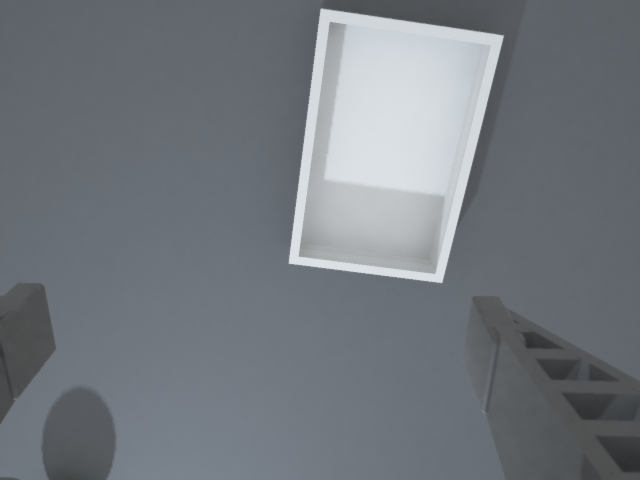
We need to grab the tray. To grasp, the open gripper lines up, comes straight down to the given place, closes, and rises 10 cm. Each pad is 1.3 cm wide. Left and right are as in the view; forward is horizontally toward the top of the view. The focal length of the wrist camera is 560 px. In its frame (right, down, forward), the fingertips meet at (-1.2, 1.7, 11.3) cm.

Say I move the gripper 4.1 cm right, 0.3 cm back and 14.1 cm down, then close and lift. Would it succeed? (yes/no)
yes

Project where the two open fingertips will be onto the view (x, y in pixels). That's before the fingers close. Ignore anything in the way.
(291, 155) and (484, 160)
